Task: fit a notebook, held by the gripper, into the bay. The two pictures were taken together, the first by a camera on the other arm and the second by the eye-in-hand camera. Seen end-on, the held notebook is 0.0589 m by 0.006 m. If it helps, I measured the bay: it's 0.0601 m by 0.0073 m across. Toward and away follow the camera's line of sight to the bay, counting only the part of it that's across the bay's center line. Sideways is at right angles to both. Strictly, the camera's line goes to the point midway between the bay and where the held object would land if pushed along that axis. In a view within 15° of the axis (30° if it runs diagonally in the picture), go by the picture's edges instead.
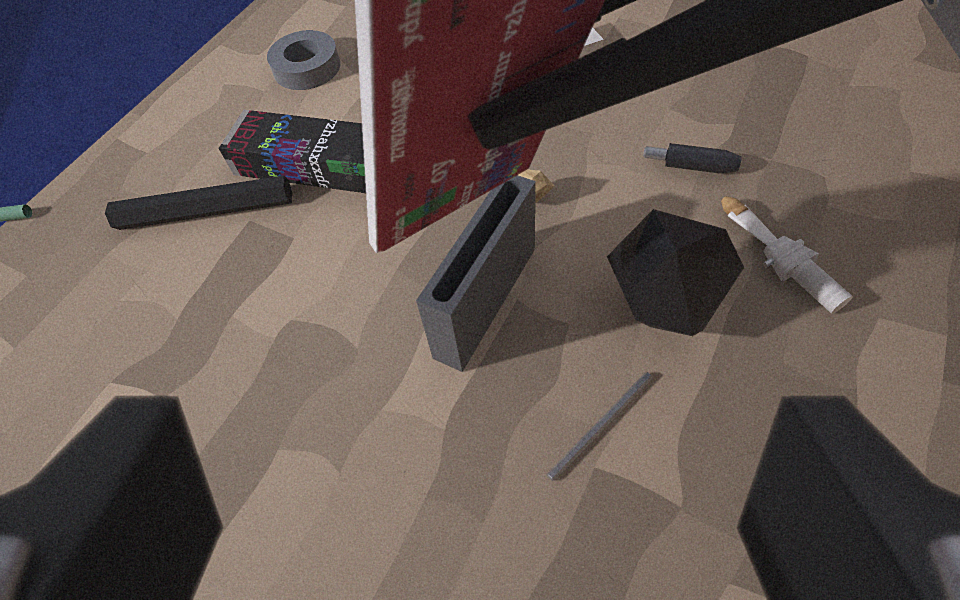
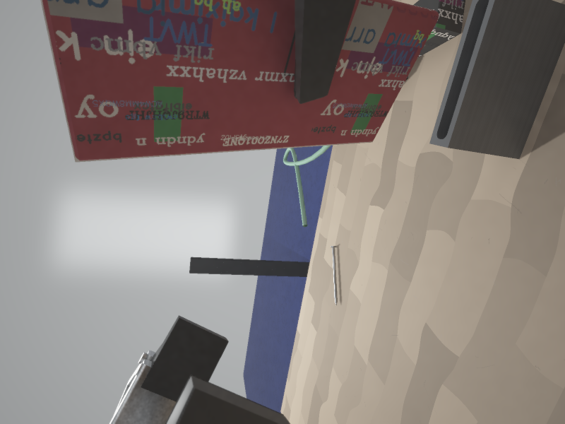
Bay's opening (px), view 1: (479, 237)
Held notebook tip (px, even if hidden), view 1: (453, 202)
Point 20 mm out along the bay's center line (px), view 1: (475, 199)
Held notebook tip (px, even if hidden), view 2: (399, 84)
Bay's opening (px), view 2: (460, 72)
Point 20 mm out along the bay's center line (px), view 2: (423, 63)
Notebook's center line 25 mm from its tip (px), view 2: (357, 82)
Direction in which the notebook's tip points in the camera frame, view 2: [0.86, -0.15, 0.49]
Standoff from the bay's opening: 27.7 mm
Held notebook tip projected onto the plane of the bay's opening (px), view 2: (450, 95)
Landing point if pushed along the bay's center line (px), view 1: (461, 255)
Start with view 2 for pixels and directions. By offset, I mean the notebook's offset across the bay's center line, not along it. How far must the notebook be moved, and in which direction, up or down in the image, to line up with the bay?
10.2 mm up
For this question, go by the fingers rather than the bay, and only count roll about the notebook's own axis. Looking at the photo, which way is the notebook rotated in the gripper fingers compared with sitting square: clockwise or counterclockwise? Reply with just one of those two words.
counterclockwise
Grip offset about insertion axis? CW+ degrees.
-14°
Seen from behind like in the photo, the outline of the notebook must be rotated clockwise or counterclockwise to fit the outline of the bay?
counterclockwise
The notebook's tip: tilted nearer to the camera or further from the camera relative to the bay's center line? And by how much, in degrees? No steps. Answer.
Further, 19°
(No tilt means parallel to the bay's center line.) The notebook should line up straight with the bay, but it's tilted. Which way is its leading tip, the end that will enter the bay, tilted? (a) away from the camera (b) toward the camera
a
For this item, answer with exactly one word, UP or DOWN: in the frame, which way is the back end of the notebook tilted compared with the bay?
DOWN
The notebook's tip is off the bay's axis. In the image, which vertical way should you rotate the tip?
Down
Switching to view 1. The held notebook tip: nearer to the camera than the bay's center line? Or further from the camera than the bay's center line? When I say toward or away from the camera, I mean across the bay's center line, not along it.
Nearer
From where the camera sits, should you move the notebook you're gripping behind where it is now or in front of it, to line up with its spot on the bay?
Behind
